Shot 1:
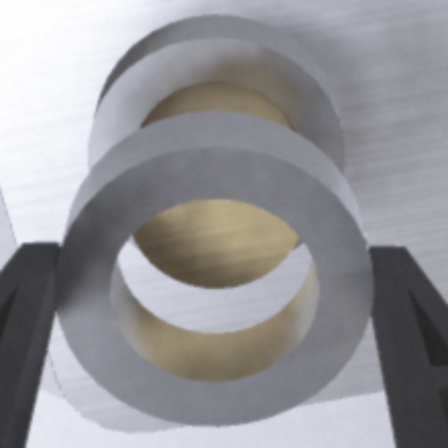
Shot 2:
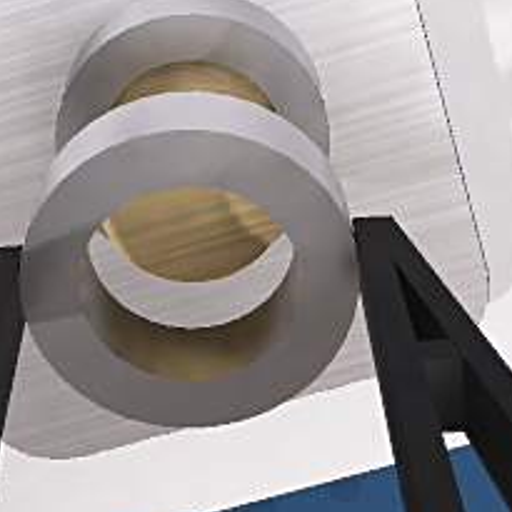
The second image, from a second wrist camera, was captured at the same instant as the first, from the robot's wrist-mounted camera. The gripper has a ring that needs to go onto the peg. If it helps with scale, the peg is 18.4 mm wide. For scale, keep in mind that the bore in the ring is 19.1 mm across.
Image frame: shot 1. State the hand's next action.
It's lined up and straight, so slide it straight on.
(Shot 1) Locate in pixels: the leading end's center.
[215, 248]
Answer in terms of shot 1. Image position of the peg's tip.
[216, 211]
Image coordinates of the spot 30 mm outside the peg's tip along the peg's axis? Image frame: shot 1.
[213, 372]
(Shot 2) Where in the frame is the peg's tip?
[192, 199]
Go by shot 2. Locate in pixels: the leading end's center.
[191, 238]
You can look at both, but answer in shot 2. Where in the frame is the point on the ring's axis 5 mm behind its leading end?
[191, 264]
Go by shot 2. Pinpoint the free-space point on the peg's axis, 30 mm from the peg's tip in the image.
[189, 371]
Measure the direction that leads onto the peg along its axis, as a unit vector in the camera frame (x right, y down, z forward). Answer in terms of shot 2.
[-0.05, -0.37, 0.93]
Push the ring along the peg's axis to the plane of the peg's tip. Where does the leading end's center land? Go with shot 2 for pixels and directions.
[192, 199]
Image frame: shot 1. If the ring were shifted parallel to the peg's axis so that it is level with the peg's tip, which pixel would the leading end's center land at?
[215, 212]
